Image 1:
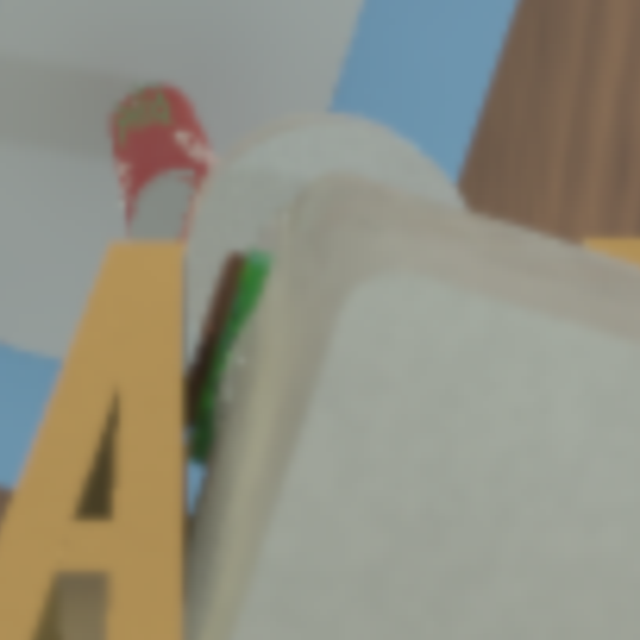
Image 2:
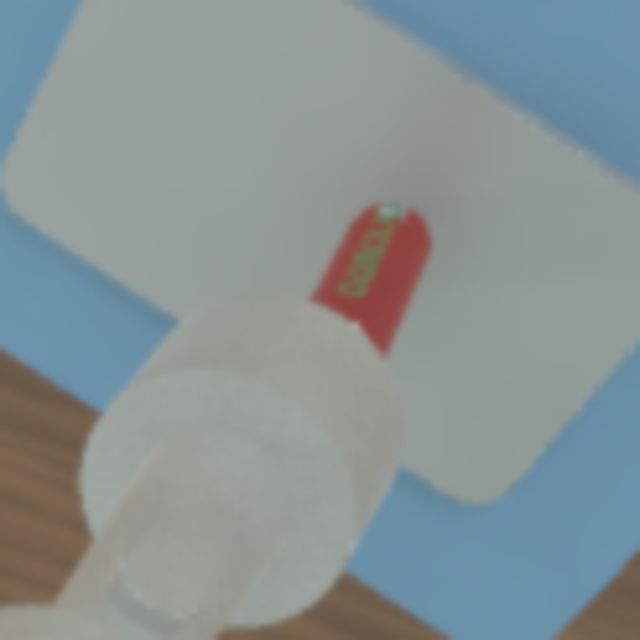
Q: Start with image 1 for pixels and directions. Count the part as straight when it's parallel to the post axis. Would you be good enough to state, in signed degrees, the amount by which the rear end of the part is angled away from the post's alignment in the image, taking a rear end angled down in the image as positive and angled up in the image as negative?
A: -5°
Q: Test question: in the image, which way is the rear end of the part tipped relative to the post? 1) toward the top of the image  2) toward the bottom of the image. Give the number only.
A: 1
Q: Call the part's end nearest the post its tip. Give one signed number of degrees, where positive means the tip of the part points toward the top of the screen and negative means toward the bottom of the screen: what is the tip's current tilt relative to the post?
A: -5
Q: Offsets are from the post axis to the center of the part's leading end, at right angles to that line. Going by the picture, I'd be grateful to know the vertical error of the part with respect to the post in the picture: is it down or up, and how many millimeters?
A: Up, 1 mm
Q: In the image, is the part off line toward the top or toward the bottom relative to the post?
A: Toward the top
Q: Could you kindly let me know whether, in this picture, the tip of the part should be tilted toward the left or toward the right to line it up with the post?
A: The tip should be tilted toward the left.
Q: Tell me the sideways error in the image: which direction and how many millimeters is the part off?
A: Right, 9 mm
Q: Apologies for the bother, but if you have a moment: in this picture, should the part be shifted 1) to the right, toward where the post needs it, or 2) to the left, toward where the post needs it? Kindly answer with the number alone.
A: 2
